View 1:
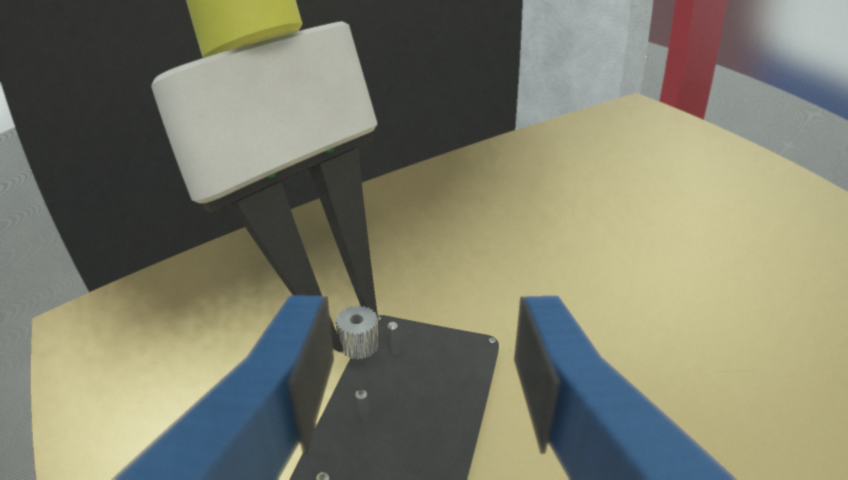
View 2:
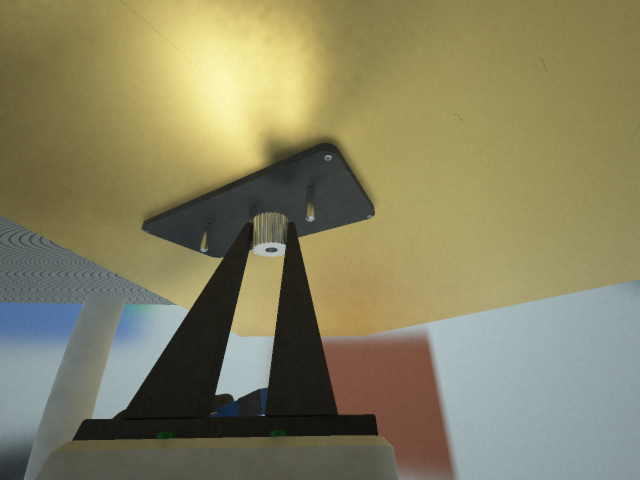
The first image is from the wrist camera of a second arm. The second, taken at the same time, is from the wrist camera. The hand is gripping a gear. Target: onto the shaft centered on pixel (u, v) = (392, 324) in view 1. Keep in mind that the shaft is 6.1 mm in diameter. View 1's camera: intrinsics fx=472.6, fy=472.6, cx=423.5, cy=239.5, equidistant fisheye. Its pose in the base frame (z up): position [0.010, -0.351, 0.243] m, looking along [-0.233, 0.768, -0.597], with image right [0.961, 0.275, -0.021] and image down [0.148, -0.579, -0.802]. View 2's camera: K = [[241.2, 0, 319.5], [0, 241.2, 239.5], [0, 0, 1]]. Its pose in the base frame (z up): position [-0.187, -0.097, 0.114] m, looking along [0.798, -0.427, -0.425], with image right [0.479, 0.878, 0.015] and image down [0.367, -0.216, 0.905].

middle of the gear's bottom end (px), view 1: (358, 344)
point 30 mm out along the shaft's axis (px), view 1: (388, 287)
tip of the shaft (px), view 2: (310, 220)
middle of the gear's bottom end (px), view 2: (271, 221)
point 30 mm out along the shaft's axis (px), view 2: (310, 262)
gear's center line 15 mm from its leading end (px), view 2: (271, 242)
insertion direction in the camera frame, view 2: [-0.02, -0.91, 0.43]
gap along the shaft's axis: 1.0 mm
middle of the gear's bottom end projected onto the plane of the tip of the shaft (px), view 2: (271, 220)
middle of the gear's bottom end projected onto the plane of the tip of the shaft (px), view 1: (358, 345)
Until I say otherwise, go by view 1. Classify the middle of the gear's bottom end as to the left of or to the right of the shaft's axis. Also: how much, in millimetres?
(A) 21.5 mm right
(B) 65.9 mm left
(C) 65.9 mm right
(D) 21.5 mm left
D
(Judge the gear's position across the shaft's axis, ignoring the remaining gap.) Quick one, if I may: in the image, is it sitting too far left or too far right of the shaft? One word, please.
left
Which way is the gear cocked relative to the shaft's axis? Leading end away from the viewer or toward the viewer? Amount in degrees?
2° toward
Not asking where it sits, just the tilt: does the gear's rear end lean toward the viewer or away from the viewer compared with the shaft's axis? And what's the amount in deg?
2° away
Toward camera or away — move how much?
14.0 mm away from the camera.
